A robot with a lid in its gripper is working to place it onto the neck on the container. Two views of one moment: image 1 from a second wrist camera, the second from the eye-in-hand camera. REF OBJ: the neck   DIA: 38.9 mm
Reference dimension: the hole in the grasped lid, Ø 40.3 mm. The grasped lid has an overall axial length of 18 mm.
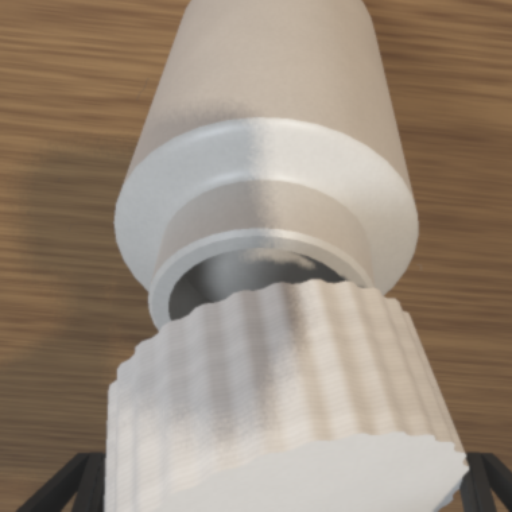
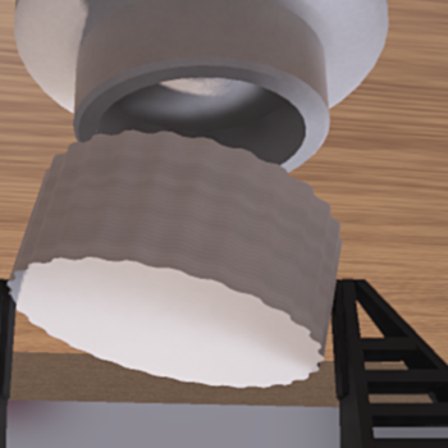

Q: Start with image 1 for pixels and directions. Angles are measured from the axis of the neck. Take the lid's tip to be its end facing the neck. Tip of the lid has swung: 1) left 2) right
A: 1

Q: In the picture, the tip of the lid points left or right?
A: left

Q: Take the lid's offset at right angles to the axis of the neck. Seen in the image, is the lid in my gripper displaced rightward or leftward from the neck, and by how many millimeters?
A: Rightward, 1.4 mm

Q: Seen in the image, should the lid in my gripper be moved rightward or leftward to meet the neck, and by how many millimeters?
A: Leftward, 1.4 mm

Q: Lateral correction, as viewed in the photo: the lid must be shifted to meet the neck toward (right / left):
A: Left

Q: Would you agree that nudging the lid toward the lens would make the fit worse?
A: Yes

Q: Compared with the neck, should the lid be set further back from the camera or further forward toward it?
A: Further back

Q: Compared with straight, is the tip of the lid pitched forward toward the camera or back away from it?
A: The tip is pitched forward toward the camera.
